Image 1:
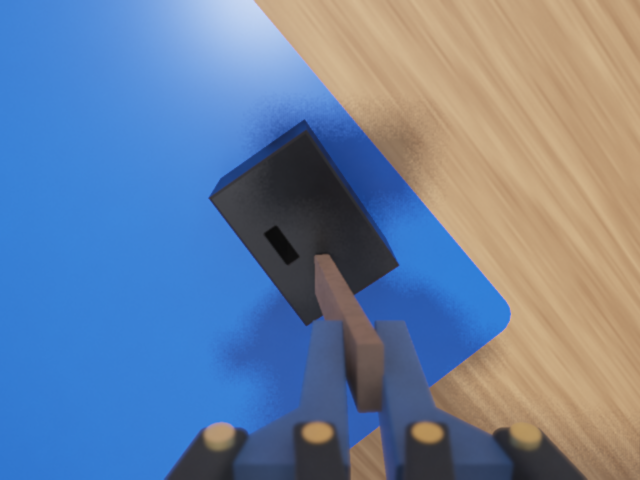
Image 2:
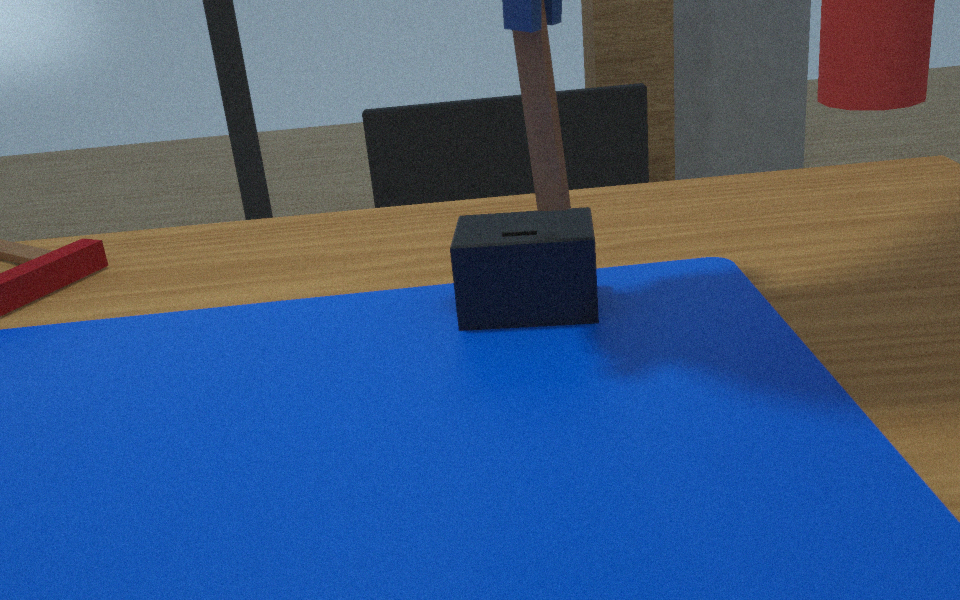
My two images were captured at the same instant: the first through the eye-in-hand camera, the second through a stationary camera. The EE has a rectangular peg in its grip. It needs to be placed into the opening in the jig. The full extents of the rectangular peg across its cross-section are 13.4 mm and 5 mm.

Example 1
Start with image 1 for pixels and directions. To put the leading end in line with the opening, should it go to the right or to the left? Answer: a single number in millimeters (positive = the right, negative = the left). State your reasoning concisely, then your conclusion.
Leading end at (322, 274), opening at (281, 246)
Gap along the axis ≈ 6.9 mm
Pushed straight in, it lands at (321, 267)
Its miss has a component of 39.1 px to the right
Scale that way ≈ 2.96 px/mm
Offset = 39.1 / 2.96 = 13.2 mm
Answer: -13.2
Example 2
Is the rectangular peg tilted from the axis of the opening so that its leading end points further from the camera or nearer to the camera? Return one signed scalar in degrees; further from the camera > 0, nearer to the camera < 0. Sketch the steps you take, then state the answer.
If it were straight, the rectangular peg would be seen about 19° from end-on
It's seen about 13° from end-on
Its rear end leans 19 - 13 = 6° nearer to the camera, so its leading end points further from the camera
Answer: 6
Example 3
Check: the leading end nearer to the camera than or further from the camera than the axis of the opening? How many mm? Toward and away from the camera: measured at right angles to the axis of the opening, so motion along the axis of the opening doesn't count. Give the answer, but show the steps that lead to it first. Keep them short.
Image 1: leading end at (322, 274), opening at (281, 246)
Image 2: leading end at (554, 209), opening at (519, 233)
Let g be the gap along the axis, d the offset away from image 1's camera, and s the offset to the right in image 1
s ≈ 13.2 mm
In image 1 it looks 8.5 mm out along the axis: 0.29 g + 0.95 d - 0.1 s = 8.5
In image 2 it looks 8.5 mm out along the axis: 0.94 g - 0.19 d + 0.26 s = 8.5
Solving: g = 7.0 mm, d = 8.2 mm
Answer: 8.2 mm further
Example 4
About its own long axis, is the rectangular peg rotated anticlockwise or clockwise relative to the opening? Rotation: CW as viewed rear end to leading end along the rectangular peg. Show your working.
Across its leading end, its midline runs from (314, 274) to (329, 274)
Matched to the opening, that would run from (316, 279) to (328, 270)
So it's rolled about 34° clockwise
Answer: Clockwise
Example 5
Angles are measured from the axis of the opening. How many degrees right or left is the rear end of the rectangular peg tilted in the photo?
3° right.
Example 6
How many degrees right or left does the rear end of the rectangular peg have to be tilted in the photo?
3° left.
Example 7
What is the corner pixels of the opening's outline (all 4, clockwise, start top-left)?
(263, 234), (276, 225), (299, 257), (287, 266)
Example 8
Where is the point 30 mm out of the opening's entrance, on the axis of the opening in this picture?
(279, 275)
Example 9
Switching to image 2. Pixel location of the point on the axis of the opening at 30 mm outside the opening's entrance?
(513, 159)
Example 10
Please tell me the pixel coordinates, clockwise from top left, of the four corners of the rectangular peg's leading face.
(536, 210), (544, 207), (571, 207), (564, 210)
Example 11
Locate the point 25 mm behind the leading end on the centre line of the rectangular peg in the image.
(545, 146)
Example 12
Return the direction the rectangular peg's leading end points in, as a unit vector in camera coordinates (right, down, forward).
[0.15, 0.95, 0.26]
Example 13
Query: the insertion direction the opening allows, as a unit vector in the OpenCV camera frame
[0.09, 0.92, 0.38]
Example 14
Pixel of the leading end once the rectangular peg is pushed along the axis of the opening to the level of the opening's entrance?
(555, 225)
